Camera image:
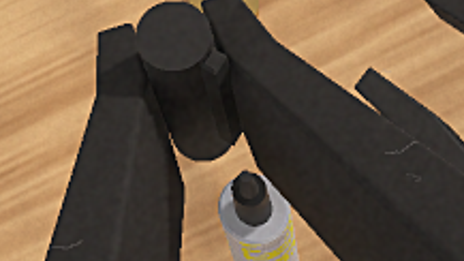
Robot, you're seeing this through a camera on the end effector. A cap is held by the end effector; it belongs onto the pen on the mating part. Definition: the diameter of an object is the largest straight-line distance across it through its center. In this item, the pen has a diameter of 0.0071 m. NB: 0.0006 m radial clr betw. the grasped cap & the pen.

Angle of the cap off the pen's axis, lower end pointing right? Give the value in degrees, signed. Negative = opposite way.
0
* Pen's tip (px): (245, 176)
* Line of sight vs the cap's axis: 21°
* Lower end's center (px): (202, 130)
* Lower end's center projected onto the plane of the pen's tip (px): (217, 179)
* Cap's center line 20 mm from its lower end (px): (188, 83)
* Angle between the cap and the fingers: 55°
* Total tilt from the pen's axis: 0°
